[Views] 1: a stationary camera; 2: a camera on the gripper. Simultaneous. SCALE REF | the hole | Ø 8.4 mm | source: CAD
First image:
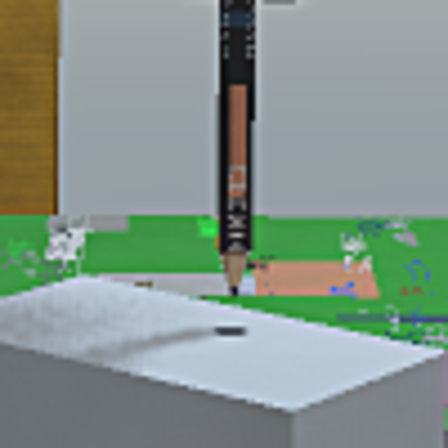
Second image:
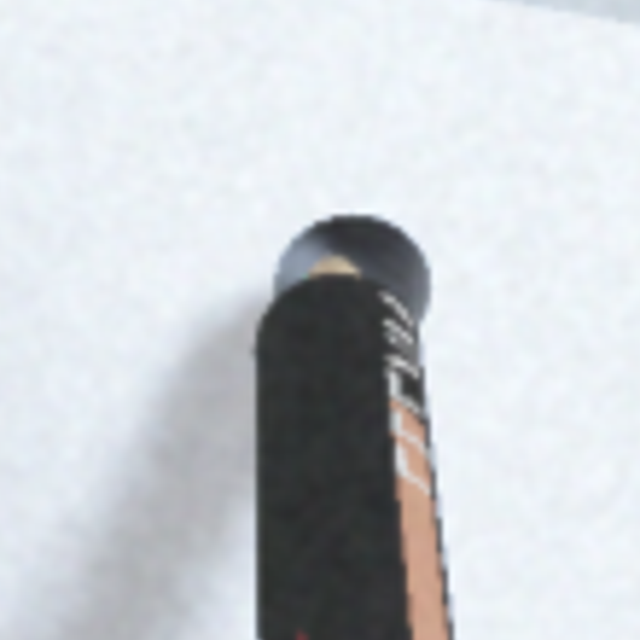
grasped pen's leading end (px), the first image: (233, 298)
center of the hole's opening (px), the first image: (229, 331)
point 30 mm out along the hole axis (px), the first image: (231, 197)
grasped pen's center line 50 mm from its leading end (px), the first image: (236, 75)
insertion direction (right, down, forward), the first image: [-0.01, 1.00, 0.08]
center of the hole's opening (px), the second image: (352, 287)
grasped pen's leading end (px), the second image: (331, 257)
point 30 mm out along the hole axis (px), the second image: (371, 559)
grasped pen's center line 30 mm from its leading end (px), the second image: (349, 537)
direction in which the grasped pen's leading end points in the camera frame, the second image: [0.00, -0.27, 0.96]
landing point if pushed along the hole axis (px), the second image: (329, 209)
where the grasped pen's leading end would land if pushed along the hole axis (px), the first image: (233, 325)
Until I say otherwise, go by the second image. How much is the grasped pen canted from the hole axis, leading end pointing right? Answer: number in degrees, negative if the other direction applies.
0
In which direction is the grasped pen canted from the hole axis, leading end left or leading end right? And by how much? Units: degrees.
0 deg
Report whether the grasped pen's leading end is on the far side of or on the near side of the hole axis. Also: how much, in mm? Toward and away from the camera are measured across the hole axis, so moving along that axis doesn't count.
near side, 4.5 mm
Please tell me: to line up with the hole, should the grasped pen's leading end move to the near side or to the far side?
far side
